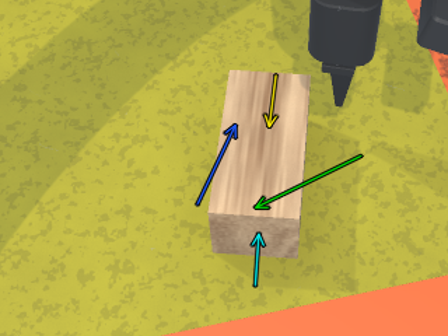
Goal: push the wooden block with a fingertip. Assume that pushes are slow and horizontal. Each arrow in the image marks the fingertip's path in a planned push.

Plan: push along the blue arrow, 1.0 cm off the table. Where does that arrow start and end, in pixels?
From [197, 204] to [235, 125]

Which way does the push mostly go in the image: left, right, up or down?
up

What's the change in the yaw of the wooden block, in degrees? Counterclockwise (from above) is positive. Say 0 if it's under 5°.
-9
